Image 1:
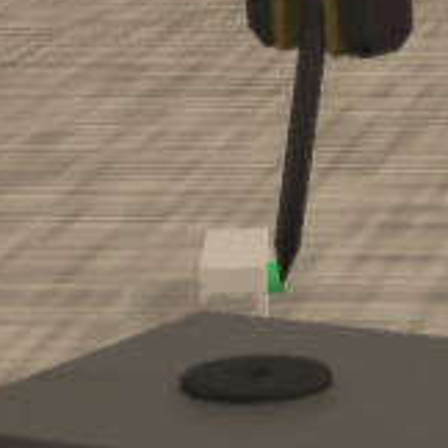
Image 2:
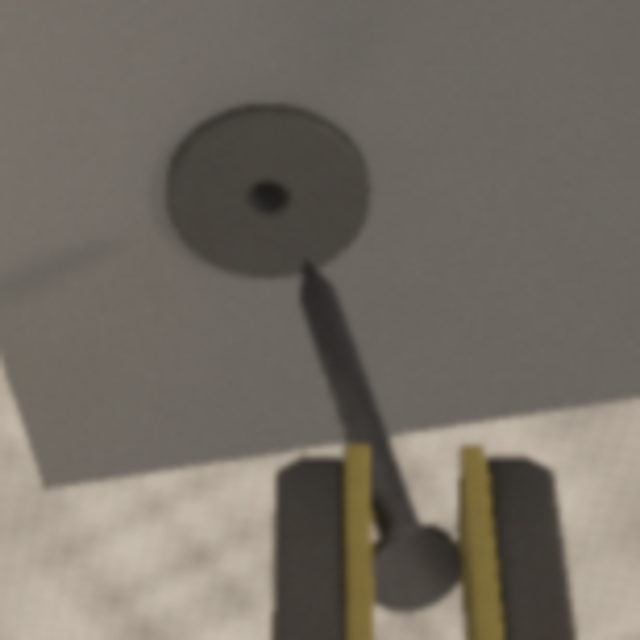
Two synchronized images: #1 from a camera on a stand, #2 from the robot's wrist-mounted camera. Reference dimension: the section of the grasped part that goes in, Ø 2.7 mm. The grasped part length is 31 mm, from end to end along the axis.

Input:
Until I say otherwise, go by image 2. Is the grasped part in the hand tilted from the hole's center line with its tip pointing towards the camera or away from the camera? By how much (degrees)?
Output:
away, 1 deg
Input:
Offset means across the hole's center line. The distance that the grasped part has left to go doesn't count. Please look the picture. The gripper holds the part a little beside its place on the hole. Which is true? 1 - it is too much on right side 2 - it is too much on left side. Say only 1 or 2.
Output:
1
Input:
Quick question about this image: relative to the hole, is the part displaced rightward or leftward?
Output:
It's displaced rightward.
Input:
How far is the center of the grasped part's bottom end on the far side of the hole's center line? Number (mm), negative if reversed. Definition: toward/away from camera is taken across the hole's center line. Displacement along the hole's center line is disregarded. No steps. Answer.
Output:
-1.4
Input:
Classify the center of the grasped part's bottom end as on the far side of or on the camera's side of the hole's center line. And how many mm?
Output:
camera's side, 1.4 mm
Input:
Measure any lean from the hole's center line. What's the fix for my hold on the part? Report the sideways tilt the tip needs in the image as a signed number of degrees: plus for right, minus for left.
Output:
12°
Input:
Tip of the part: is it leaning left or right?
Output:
Left.
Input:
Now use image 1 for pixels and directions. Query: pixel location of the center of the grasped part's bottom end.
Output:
(282, 283)
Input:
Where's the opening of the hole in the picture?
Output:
(256, 372)
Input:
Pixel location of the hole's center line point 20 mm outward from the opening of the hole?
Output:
(247, 177)
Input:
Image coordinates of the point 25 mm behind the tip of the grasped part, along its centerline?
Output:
(313, 43)
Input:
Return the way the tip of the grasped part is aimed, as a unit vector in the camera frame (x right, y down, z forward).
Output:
[-0.16, 0.92, 0.35]
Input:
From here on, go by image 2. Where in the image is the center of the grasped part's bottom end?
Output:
(305, 261)
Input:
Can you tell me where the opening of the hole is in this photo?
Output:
(267, 199)
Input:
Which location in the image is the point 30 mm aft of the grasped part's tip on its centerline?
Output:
(410, 564)
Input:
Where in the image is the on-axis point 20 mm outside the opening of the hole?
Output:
(262, 377)
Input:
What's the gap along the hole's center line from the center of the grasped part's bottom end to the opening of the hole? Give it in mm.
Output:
9.3 mm
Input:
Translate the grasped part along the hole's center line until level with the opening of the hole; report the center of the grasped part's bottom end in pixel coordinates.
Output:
(306, 184)
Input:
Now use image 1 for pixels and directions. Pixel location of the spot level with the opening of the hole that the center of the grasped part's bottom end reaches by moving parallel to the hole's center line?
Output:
(286, 373)
